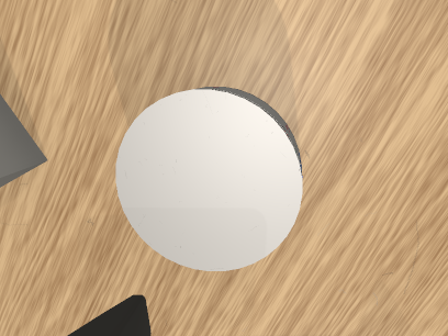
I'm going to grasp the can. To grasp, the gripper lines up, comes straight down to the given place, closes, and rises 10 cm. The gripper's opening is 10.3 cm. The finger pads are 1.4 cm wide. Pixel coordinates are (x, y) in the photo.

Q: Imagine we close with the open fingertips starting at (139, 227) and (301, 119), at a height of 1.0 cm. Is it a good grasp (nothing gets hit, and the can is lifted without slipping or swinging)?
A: Yes.
